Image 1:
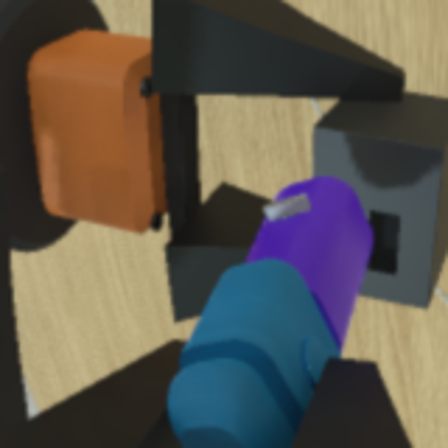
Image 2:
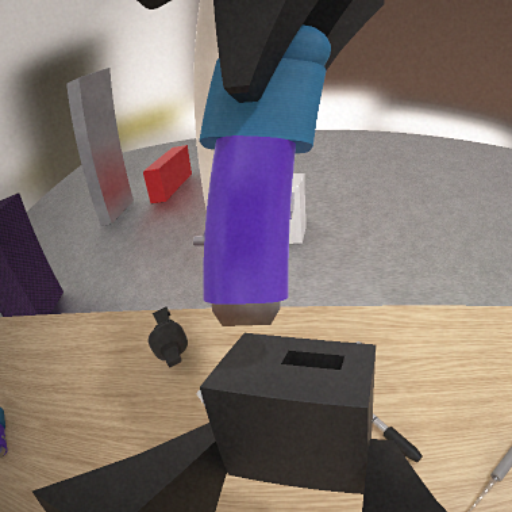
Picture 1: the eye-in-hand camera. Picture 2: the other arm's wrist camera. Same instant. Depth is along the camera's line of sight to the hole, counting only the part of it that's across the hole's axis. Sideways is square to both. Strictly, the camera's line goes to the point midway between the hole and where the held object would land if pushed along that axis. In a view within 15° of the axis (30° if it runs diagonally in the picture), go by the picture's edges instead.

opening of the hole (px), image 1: (383, 243)
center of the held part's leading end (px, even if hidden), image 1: (328, 209)
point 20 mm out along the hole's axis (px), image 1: (354, 298)
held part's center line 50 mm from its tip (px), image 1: (260, 402)
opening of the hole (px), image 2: (313, 359)
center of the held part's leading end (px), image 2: (246, 322)
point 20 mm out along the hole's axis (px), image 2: (311, 277)
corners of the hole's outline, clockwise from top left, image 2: (288, 350), (344, 355), (340, 370), (280, 364)
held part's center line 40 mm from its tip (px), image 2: (259, 124)
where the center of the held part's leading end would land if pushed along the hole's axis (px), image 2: (253, 372)
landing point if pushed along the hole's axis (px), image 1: (348, 181)

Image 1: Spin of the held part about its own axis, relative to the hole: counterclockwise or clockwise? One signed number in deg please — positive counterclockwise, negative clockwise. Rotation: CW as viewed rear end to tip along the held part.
23

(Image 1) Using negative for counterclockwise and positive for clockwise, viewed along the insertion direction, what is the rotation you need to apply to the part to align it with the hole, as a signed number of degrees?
+23°

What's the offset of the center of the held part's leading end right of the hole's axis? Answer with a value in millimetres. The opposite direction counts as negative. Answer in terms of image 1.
-12.3

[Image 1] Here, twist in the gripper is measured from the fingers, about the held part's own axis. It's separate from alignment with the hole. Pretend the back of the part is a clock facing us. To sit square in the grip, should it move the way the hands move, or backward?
It should move the way the hands move, 21°.

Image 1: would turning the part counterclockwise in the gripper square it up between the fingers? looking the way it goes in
no

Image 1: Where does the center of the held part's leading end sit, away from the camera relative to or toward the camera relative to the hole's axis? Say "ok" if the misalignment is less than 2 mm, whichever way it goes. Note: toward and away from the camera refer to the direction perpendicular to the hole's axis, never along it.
toward

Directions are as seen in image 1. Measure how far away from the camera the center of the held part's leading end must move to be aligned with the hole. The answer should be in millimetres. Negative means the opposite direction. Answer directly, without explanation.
8.1

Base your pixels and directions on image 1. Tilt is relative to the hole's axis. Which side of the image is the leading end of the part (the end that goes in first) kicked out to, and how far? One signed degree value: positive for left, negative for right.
8°

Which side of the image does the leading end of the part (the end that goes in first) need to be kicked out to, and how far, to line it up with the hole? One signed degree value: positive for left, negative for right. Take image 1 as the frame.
-8°

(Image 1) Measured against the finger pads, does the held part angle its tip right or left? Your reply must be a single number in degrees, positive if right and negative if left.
0

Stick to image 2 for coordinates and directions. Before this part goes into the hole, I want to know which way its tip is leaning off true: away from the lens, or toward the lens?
Toward the lens

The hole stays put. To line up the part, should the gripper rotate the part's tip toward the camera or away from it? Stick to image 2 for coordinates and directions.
Rotate the tip 8° away from the camera.

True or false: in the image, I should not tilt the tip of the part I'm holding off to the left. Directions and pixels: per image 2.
True

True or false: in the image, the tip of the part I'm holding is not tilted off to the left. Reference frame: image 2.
False
